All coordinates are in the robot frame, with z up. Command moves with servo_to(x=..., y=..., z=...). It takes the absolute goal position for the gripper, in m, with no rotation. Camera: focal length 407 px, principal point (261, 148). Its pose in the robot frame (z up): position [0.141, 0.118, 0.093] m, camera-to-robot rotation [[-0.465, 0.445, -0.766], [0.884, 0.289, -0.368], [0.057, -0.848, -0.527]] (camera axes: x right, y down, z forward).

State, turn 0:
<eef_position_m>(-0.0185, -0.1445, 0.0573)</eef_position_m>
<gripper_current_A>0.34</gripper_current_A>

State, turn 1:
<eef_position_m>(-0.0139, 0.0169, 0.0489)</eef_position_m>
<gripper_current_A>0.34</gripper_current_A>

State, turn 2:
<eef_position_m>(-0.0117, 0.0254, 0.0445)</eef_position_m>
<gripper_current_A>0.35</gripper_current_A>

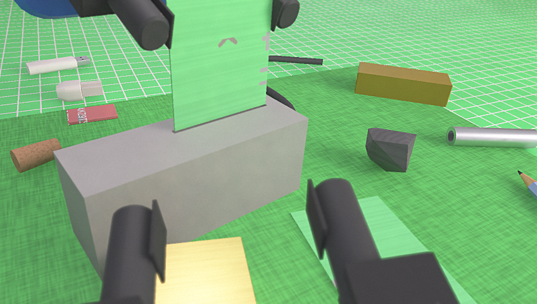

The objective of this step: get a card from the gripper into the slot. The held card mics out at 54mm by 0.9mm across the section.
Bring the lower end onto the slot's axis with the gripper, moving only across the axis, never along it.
servo_to(x=-0.0116, y=0.0253, z=0.0445)

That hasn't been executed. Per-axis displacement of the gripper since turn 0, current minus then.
(0.0068, 0.1699, -0.0128)
